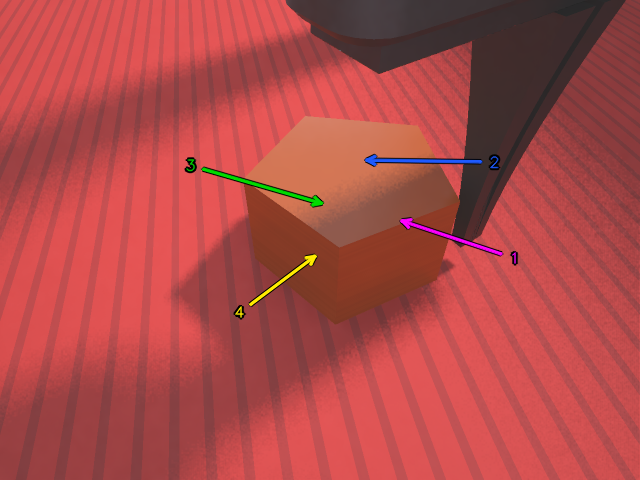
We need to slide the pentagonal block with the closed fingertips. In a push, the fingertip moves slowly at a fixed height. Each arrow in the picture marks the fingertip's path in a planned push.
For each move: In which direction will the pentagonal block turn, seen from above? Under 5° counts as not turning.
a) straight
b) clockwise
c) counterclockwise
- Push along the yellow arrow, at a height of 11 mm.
a
